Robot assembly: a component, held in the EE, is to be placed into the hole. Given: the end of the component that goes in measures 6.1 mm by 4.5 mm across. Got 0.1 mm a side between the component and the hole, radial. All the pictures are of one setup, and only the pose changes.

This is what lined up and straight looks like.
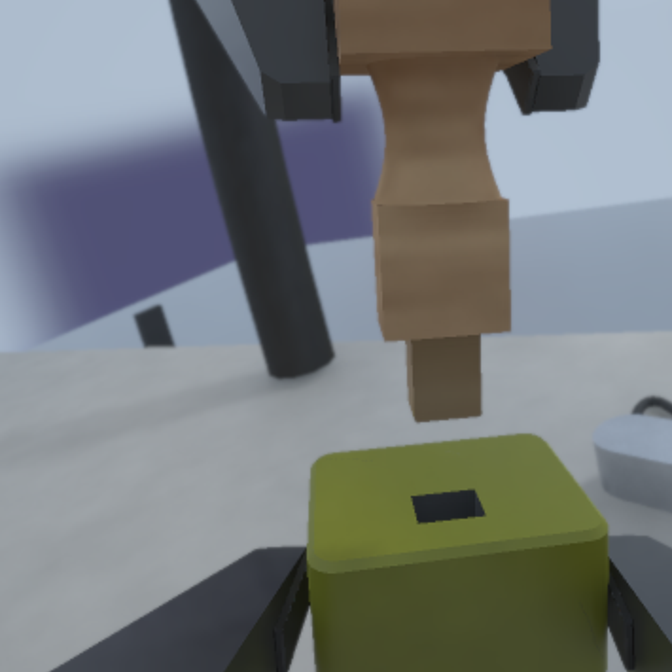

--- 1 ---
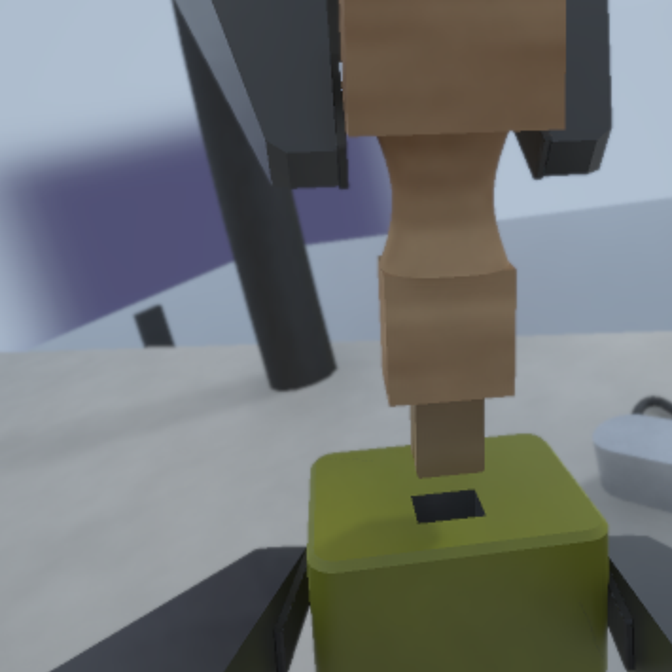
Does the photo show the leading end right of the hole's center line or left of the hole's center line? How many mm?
0.1 mm right
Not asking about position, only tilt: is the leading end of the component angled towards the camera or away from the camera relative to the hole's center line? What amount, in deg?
5° away
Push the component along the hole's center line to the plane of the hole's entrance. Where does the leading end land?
[448, 505]
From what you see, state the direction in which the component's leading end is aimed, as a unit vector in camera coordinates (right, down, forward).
[0.03, 0.97, 0.25]
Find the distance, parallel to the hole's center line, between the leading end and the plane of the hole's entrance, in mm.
4.4 mm

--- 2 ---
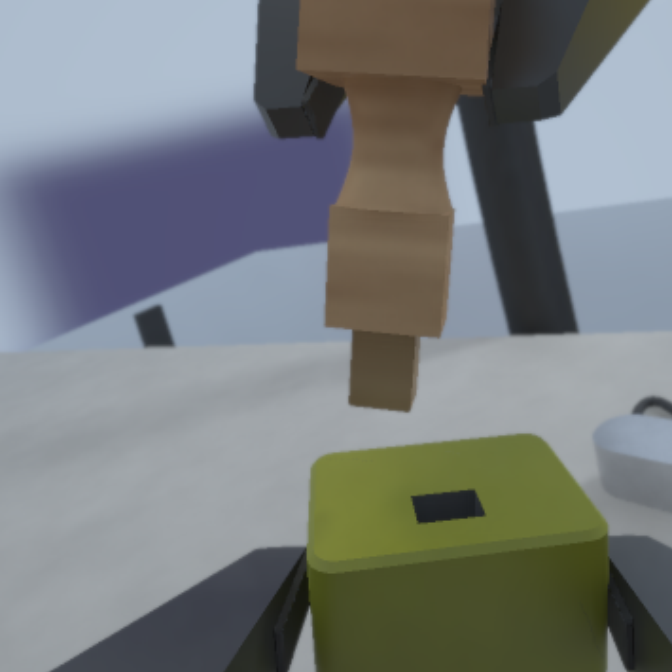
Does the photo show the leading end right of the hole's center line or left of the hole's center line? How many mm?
5.8 mm left
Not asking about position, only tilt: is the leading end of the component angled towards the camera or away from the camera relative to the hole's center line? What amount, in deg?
0°
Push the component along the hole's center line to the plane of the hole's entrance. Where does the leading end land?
[387, 481]
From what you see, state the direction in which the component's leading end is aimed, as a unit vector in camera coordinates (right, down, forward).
[-0.07, 0.98, 0.16]
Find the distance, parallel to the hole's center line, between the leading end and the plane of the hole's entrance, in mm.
8.7 mm

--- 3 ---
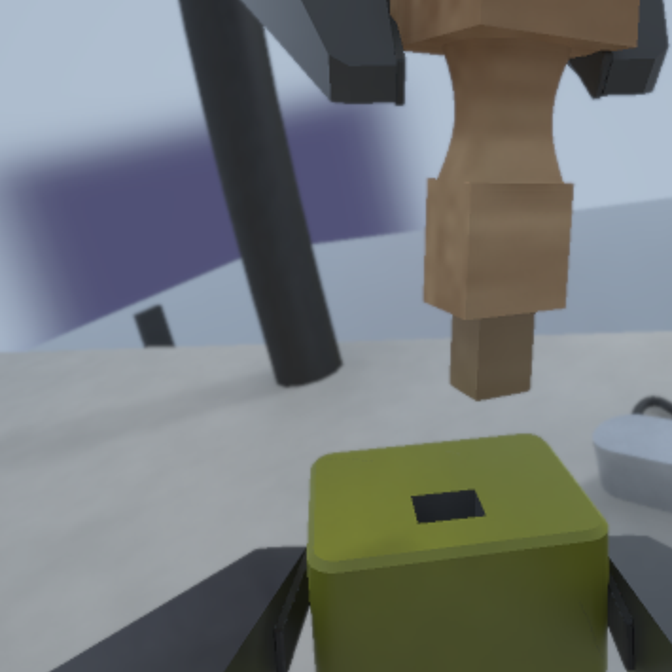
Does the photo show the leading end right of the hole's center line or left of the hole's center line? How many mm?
4.3 mm right
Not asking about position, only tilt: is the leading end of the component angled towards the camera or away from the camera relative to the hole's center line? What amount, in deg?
1° towards
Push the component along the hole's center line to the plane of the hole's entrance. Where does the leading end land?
[491, 495]
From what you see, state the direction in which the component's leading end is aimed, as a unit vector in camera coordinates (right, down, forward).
[-0.03, 0.99, 0.16]
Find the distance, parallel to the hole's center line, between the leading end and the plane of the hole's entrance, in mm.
10.9 mm

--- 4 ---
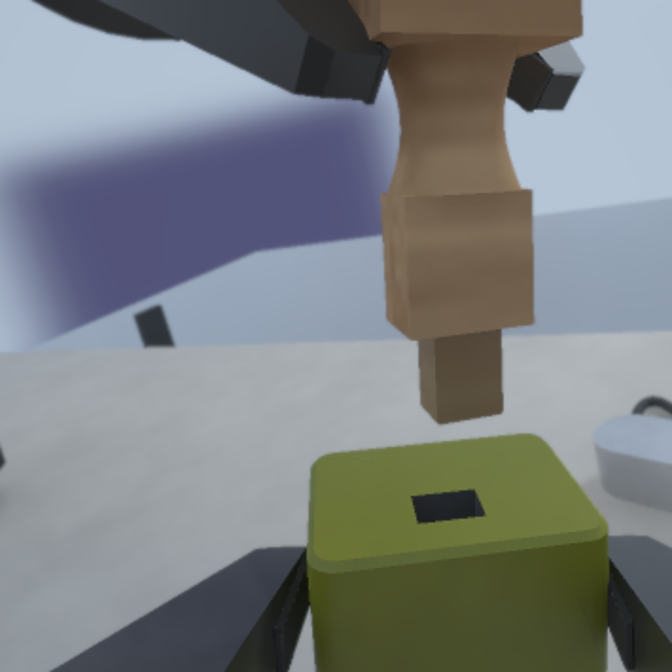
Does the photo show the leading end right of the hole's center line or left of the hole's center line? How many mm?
1.5 mm right
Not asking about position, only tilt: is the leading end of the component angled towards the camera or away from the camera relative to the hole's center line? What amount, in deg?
1° towards
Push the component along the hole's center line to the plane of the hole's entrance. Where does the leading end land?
[464, 517]
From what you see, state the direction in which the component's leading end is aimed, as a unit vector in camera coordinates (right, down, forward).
[0.04, 0.99, 0.15]
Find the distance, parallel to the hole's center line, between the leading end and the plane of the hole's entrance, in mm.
10.4 mm

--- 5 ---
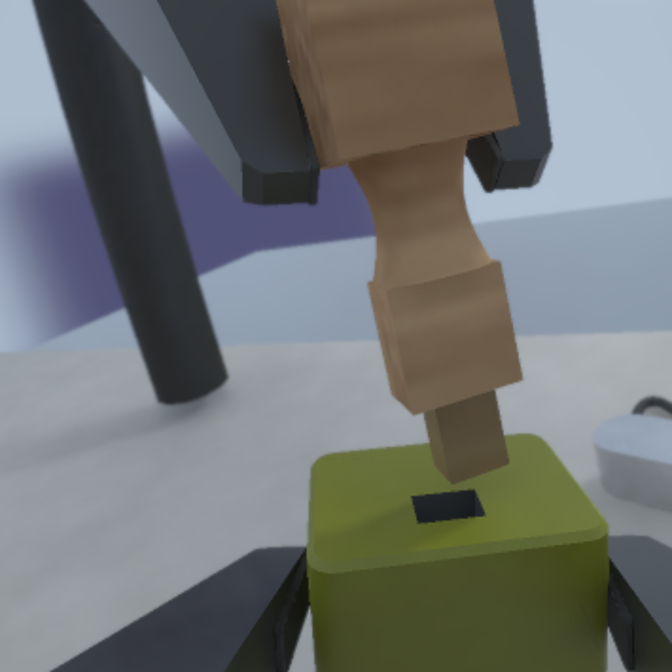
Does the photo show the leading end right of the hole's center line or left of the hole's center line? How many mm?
2.4 mm right
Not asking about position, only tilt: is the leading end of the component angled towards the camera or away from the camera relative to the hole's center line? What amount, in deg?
2° towards
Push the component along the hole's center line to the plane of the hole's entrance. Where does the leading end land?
[472, 494]
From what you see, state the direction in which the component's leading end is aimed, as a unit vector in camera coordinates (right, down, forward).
[0.20, 0.97, 0.12]
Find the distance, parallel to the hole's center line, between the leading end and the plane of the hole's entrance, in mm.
2.9 mm

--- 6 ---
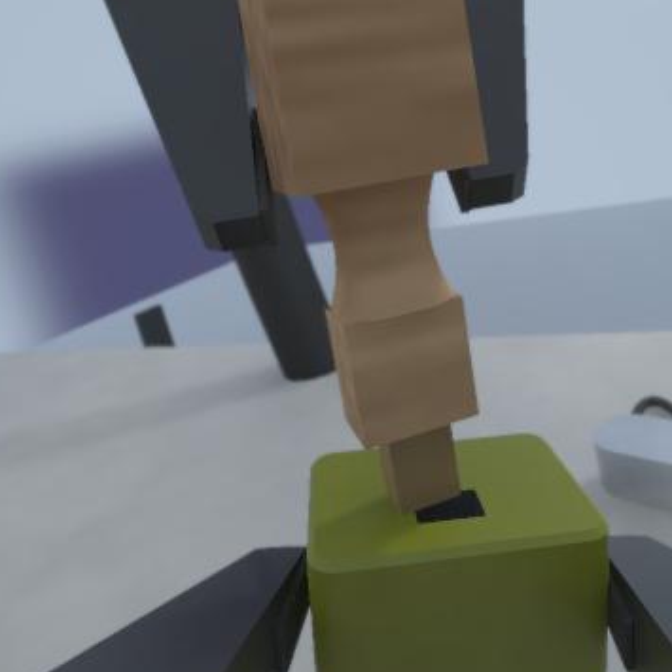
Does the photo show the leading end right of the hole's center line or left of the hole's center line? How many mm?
2.3 mm left
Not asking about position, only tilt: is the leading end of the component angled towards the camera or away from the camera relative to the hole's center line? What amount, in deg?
2° away
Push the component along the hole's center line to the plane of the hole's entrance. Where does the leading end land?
[423, 499]
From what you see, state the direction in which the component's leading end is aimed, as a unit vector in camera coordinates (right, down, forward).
[0.15, 0.97, 0.20]
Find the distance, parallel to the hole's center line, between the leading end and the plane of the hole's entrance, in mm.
0.5 mm

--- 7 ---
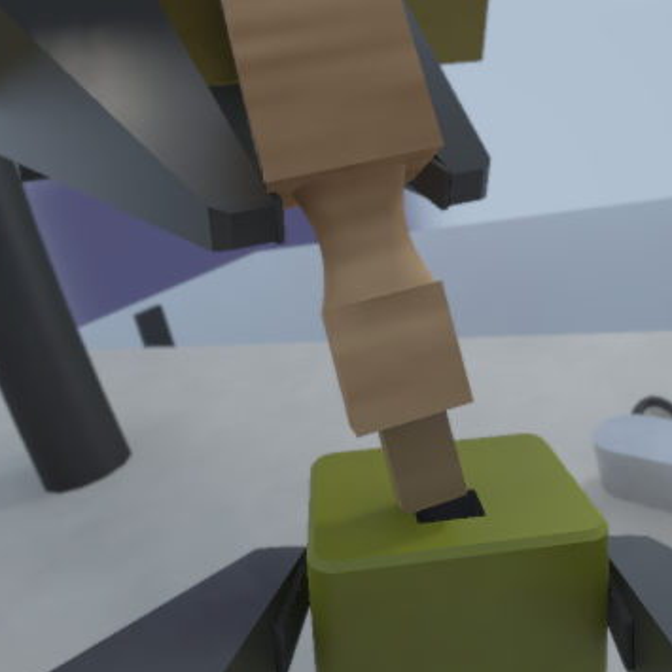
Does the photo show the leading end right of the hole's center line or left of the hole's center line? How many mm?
1.5 mm left
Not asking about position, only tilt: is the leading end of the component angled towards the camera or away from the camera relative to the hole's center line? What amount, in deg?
13° towards
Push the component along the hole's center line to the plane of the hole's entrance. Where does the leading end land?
[431, 510]
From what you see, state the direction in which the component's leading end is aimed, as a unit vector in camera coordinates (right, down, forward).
[0.25, 0.97, -0.05]
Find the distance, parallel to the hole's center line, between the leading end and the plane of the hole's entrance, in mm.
1.2 mm
